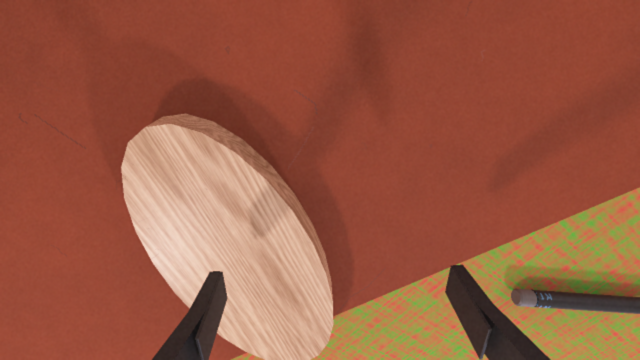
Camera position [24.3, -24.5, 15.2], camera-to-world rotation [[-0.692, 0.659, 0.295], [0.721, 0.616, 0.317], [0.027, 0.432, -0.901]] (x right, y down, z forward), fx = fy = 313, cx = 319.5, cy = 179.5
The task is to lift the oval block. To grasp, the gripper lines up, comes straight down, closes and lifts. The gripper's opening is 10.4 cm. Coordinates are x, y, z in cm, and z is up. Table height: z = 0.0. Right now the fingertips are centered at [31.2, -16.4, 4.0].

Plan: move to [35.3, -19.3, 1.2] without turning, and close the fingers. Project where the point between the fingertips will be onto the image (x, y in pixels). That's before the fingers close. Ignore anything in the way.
[243, 258]

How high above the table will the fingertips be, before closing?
1.2 cm

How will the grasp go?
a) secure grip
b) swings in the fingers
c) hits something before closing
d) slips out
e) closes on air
a
